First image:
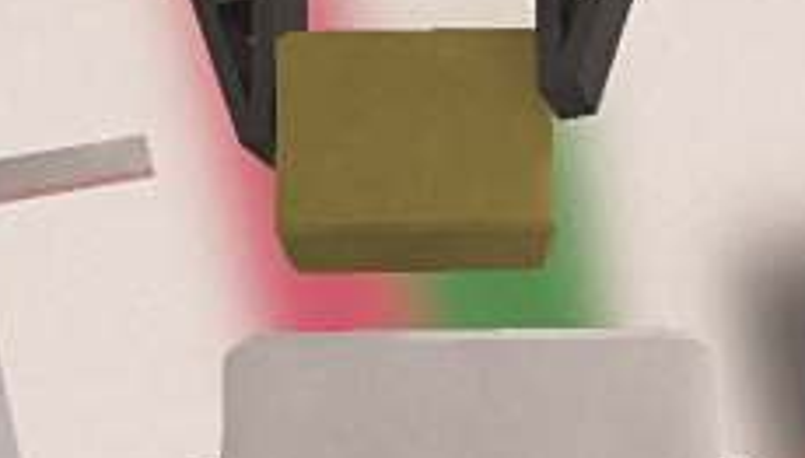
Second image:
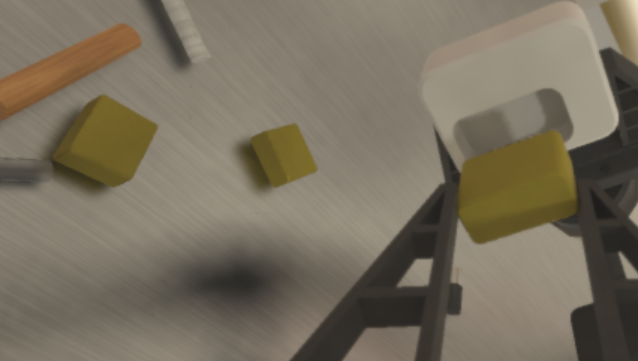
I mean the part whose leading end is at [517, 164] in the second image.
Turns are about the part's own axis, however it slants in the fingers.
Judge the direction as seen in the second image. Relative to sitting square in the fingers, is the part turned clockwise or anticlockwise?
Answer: anticlockwise
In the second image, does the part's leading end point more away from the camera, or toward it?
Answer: away
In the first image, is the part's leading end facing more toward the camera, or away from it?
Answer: toward
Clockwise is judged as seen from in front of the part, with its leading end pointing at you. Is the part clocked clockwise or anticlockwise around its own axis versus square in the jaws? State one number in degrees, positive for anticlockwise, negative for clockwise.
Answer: -20
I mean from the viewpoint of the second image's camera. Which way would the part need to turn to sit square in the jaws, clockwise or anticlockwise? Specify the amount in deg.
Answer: clockwise, 20 degrees
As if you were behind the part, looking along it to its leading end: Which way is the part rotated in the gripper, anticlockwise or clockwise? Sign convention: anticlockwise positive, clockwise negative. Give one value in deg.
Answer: 20
